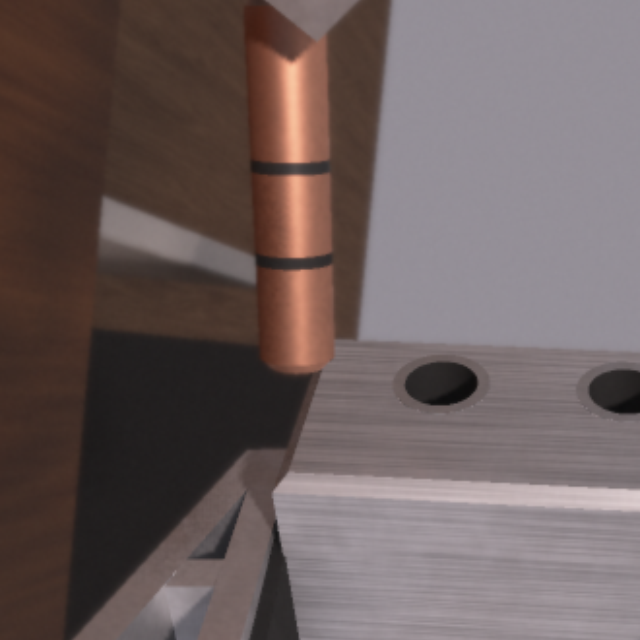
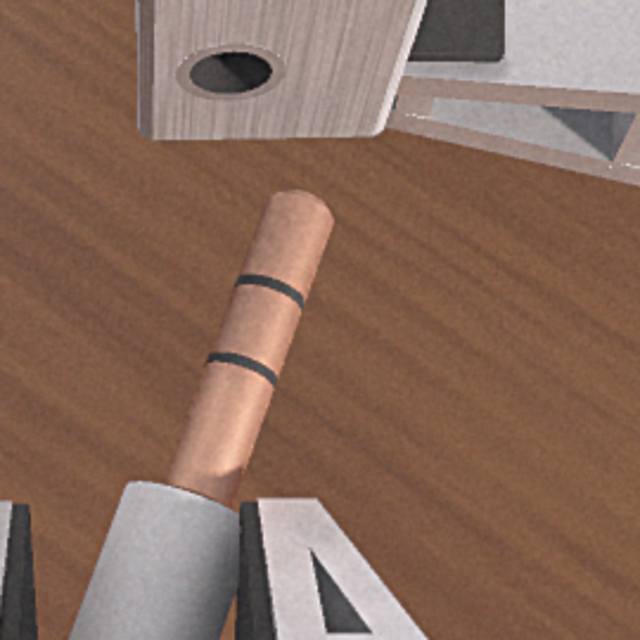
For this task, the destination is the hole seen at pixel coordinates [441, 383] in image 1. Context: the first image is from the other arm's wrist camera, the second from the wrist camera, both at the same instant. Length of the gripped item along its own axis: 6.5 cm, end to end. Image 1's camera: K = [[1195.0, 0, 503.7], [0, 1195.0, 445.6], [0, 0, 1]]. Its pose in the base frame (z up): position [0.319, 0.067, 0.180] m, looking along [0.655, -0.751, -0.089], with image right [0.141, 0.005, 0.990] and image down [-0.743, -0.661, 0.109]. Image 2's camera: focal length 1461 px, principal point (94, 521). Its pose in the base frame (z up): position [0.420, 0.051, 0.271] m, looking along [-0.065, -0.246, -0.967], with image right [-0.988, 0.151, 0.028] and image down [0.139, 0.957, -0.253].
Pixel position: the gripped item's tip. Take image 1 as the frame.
(297, 366)
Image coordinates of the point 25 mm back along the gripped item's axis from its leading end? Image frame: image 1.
(286, 61)
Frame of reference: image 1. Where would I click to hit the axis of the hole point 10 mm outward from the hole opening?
(436, 292)
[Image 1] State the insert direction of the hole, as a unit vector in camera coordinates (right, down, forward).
[0.01, 0.76, 0.64]
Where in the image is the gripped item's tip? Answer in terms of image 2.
(302, 202)
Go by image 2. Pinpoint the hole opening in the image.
(230, 73)
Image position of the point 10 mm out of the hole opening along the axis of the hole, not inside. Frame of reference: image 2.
(233, 184)
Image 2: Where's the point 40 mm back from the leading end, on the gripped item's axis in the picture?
(151, 619)
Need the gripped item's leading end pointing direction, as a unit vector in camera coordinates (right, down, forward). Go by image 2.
[0.35, -0.92, 0.20]
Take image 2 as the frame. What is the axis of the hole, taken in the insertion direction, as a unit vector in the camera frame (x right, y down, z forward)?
[0.00, -0.98, 0.22]
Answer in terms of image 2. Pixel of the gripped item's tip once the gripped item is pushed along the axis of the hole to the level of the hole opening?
(300, 136)
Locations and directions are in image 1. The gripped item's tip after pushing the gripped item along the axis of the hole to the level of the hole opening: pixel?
(306, 424)
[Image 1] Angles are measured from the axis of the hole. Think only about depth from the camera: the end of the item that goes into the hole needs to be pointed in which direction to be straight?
Away from the camera
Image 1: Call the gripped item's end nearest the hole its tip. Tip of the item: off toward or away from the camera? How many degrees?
Toward, 20°
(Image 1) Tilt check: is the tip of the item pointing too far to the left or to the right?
left
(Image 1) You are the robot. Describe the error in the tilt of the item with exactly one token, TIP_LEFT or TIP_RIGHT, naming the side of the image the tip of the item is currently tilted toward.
TIP_LEFT
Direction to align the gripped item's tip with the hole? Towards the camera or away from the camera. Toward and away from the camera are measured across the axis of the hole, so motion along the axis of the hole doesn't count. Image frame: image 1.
Away
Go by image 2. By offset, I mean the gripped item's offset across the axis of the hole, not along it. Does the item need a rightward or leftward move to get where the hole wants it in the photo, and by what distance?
Leftward, 5.8 mm
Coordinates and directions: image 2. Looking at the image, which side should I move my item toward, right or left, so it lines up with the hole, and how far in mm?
Left, 5.8 mm
